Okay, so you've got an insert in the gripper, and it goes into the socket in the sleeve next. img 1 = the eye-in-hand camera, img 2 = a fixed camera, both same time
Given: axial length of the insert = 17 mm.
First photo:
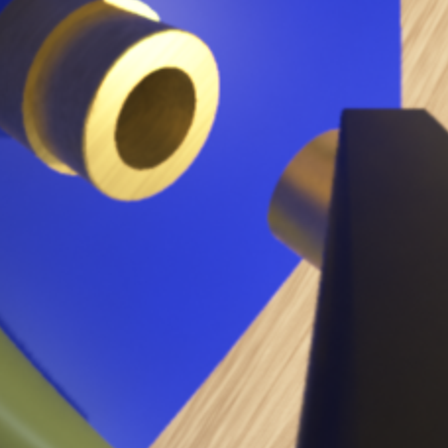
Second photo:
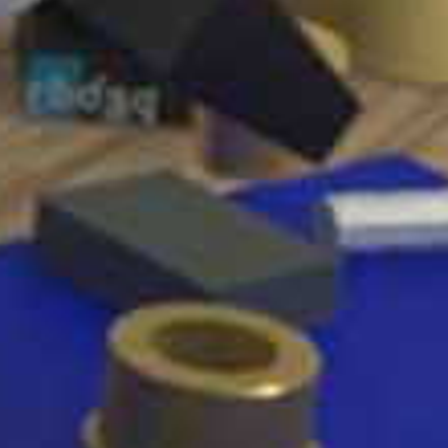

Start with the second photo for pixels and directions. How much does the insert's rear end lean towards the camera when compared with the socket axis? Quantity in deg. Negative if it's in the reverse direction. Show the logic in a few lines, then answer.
If it were straight, the insert would be seen about 69° from end-on
It's seen about 64° from end-on
Its rear end leans 69 - 64 = 5° nearer to the camera, so its leading end points further from the camera
Answer: 5

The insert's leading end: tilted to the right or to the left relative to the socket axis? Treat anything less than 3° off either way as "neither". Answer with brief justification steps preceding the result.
Leading end at (259, 153)
10 mm back along its center line: (258, 93)
If it were straight, that would be at (267, 92)
The difference has a component of 8.4 px to the left
At about 6.69 px/mm, that's 8.4 / 6.69 = 1.3 mm
Its rear end leans asin(1.3 / 10) = 7° that way, so its leading end points to the right
Answer: right

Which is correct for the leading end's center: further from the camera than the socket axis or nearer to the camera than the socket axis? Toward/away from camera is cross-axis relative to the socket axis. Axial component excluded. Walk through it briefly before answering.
The second photo: leading end at (259, 153), socket at (214, 346)
The first photo: leading end at (314, 186), socket at (157, 119)
Let g be the gap along the axis, d the offset away from the second photo's camera, and s the offset to the right in the second photo
s ≈ 3.2 mm
In the second photo it looks 29.6 mm out along the axis: 0.92 g + 0.4 d = 29.6
In the first photo it looks -2.0 mm across the axis (down is positive): -0.95 d - 0.3 s = -2.0
Solving: g = 31.7 mm, d = 1.1 mm
Answer: further
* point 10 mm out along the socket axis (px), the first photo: (197, 140)
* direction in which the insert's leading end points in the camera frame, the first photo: [-0.71, -0.43, 0.56]
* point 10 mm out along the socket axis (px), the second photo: (221, 286)
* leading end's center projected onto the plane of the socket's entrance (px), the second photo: (235, 346)
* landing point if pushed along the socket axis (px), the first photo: (171, 113)

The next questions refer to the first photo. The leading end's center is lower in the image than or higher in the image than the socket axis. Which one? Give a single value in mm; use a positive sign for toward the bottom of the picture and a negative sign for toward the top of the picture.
-2.0

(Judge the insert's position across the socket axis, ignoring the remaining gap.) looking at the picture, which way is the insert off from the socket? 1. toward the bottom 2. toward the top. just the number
2

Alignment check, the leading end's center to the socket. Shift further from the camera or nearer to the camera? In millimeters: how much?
2.7 mm nearer

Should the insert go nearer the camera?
Yes
